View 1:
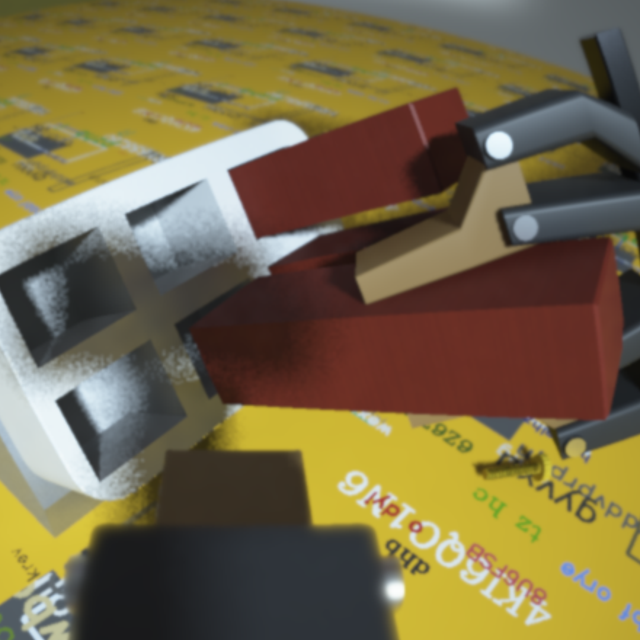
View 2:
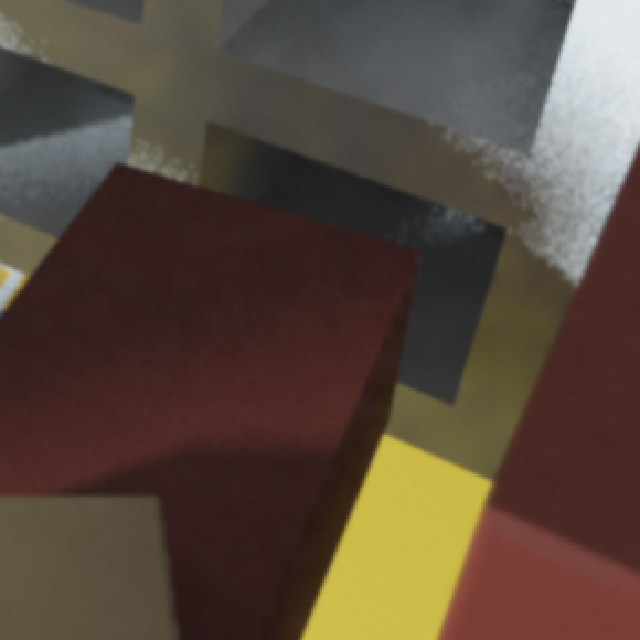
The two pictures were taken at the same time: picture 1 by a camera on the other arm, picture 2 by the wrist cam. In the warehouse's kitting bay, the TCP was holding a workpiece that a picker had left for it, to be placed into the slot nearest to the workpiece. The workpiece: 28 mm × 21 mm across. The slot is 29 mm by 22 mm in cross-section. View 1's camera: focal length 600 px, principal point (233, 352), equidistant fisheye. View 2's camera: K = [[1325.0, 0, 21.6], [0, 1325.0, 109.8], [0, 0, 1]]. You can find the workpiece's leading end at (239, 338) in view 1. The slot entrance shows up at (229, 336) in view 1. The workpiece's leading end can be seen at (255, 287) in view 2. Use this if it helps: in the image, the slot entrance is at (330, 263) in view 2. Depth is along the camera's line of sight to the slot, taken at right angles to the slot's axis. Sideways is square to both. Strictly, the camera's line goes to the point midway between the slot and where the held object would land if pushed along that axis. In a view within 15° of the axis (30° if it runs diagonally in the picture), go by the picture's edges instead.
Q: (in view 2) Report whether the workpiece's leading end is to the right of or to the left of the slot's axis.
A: Left

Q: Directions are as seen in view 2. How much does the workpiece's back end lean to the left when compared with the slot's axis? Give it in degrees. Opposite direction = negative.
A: -5.2

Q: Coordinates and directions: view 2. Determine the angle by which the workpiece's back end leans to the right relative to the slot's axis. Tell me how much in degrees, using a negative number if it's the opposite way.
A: 5.2

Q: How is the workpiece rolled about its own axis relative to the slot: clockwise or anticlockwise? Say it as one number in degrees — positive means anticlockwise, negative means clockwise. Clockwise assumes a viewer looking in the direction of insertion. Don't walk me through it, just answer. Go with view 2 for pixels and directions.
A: 2.3

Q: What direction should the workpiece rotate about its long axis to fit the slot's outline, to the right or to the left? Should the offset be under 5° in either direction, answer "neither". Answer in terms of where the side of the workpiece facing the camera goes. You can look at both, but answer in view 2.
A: neither

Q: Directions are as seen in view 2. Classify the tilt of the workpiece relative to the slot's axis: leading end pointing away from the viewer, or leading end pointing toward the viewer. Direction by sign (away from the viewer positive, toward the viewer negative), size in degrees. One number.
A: -2.2

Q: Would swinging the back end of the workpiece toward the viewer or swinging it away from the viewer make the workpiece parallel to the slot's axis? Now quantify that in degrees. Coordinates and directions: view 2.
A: 2.2° toward
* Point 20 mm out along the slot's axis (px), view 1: (282, 331)
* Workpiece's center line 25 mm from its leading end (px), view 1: (319, 334)
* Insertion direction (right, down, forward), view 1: [-0.65, 0.04, 0.76]
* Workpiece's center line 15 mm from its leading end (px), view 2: (194, 397)
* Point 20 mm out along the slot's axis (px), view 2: (244, 388)
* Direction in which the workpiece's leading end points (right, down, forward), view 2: [0.47, -0.53, 0.70]
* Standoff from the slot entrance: 8.6 mm
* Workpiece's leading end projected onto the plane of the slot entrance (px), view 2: (292, 238)
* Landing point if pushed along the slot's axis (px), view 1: (217, 340)
